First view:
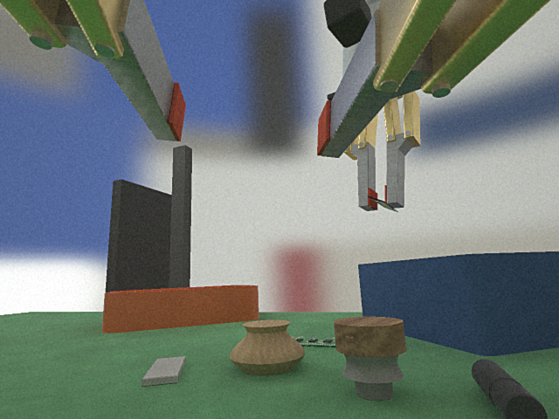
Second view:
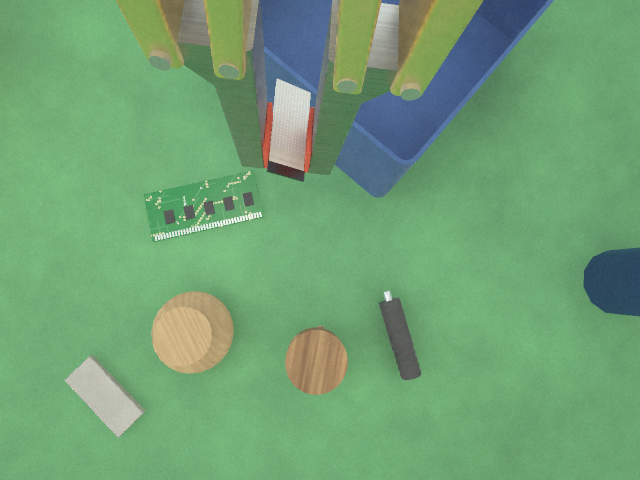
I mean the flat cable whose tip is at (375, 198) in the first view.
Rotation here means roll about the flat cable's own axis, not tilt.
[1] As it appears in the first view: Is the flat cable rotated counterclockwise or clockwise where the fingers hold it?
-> clockwise

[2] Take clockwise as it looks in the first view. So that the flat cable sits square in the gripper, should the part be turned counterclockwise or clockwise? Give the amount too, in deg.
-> counterclockwise, 25.0 degrees
